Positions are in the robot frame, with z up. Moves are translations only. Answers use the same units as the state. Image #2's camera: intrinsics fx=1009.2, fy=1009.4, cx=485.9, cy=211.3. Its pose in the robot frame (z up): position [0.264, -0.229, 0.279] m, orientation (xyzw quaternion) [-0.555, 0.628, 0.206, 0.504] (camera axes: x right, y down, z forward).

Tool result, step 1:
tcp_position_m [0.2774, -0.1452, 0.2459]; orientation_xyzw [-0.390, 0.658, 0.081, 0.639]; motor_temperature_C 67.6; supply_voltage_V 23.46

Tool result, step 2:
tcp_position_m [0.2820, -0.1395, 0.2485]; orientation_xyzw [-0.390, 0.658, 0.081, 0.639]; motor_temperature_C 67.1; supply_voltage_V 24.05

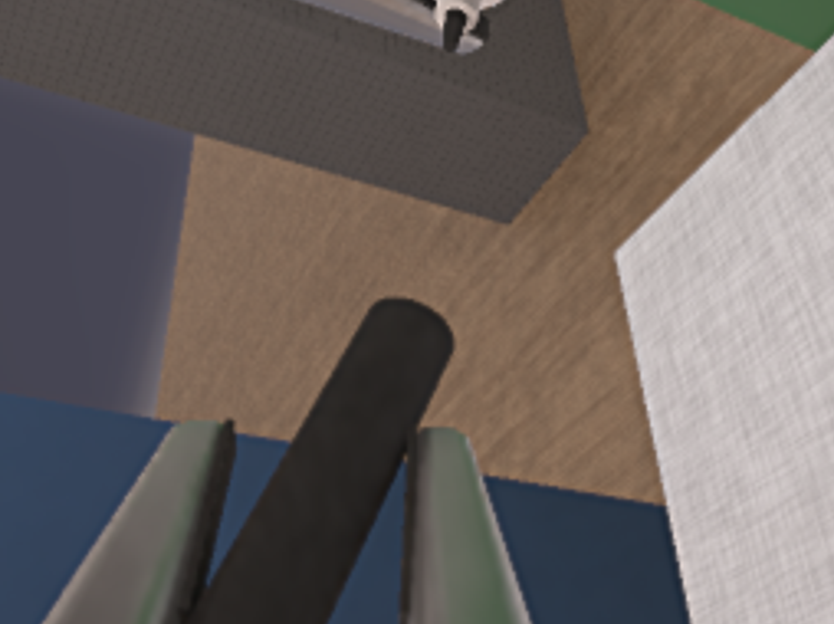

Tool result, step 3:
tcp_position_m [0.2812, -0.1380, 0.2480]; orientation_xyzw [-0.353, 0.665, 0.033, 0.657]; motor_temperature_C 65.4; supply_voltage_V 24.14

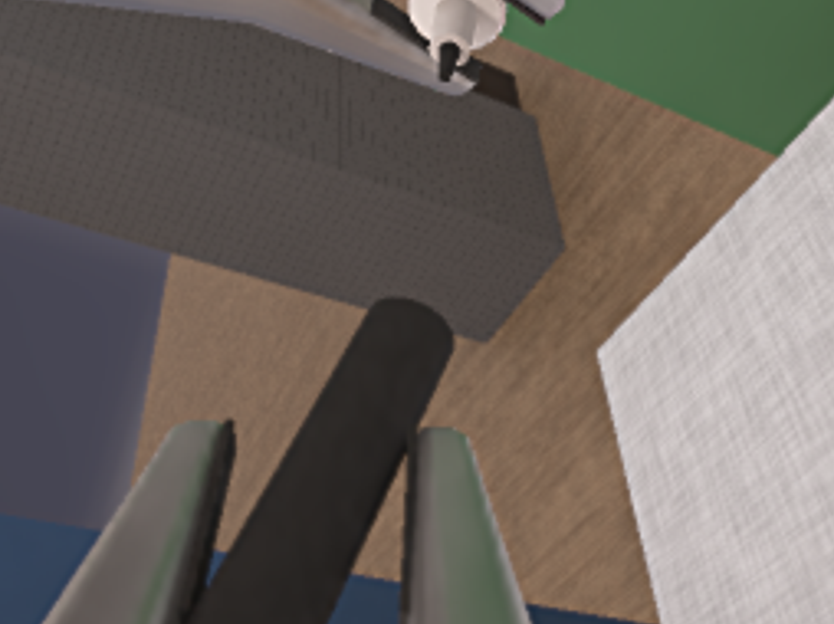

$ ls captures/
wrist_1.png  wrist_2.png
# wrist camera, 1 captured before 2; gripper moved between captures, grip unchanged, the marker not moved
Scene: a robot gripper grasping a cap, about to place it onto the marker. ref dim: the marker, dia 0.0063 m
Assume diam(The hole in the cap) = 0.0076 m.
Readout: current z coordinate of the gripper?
0.2480 m
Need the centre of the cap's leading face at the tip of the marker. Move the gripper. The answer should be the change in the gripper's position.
[0.0392, 0.0130, -0.0044]
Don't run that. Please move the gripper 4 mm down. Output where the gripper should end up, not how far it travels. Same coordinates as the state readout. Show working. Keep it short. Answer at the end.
Now at [0.2812, -0.1380, 0.2480]
Move by [0.0000, 0.0000, -0.0040]
x: 0.2812 + 0.0000 = 0.2812
y: -0.1380 + 0.0000 = -0.1380
z: 0.2480 - 0.0040 = 0.2440
Answer: [0.2812, -0.1380, 0.2440]
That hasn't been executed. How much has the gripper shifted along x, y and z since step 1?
[0.0038, 0.0072, 0.0021]
